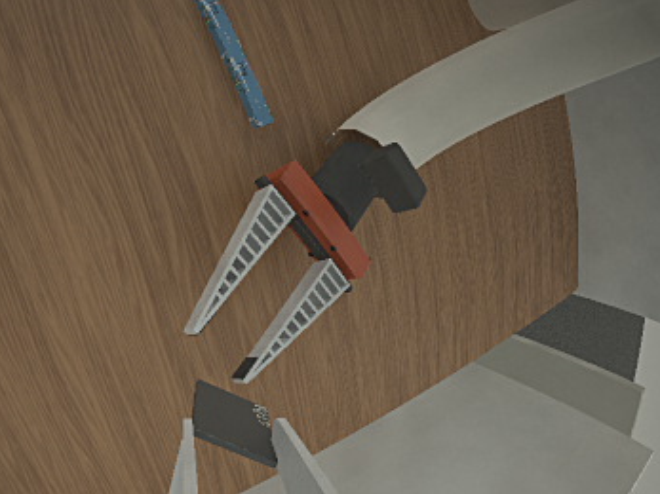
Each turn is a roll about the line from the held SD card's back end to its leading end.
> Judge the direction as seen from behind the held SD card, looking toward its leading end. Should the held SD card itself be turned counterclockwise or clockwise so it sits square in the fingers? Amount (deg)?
Counterclockwise, 23 degrees
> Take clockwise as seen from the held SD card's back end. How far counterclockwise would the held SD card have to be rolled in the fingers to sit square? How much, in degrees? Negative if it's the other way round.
23
